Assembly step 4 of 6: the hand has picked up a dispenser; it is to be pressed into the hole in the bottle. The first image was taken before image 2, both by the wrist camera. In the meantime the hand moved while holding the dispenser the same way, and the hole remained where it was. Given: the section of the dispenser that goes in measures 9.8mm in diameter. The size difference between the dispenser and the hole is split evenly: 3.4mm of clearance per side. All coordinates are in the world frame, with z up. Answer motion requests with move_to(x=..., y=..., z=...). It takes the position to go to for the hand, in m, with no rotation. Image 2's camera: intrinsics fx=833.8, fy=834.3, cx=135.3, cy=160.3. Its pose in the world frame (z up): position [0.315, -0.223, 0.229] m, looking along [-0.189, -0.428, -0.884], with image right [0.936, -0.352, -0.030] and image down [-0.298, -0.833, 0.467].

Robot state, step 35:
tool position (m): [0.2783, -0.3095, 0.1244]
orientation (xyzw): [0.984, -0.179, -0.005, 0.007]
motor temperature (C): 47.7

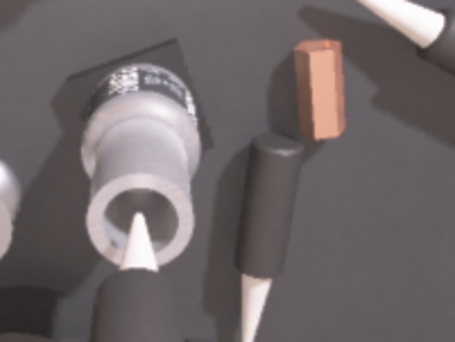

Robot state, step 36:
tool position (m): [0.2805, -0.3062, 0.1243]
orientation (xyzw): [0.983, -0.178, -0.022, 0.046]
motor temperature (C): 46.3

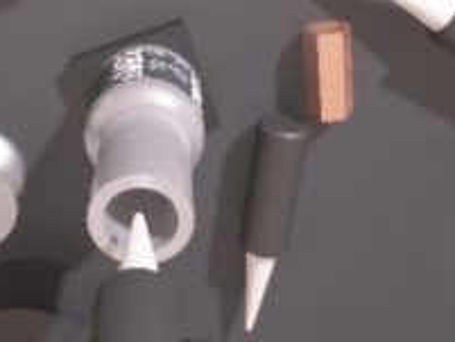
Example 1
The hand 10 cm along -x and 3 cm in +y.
move_to(x=0.1805, y=-0.2762, z=0.1243)
